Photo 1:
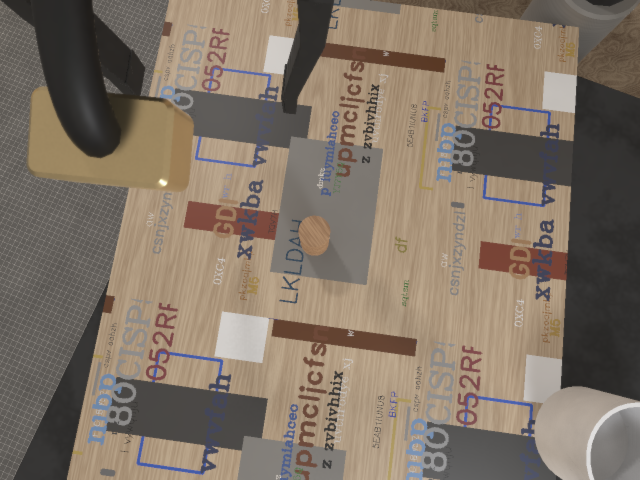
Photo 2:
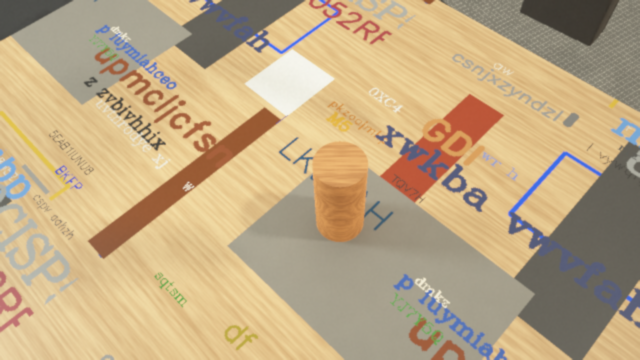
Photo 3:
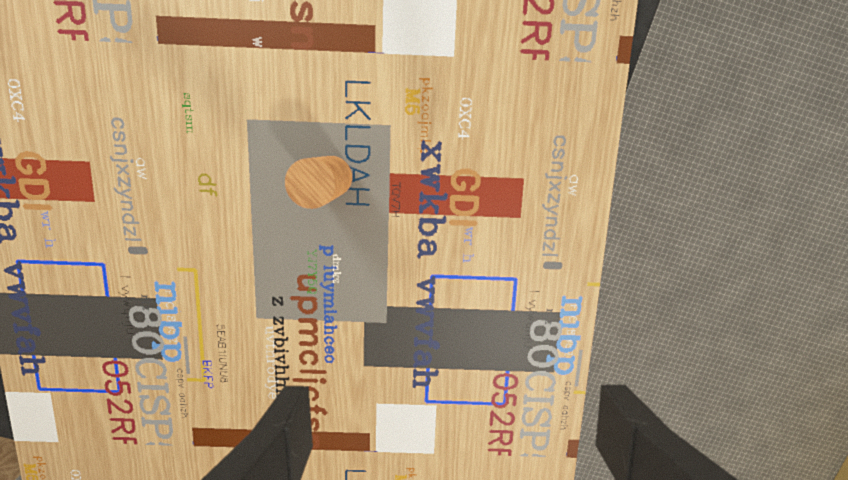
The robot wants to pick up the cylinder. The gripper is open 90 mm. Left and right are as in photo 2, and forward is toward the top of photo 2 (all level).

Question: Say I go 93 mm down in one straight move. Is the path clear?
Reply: Yes
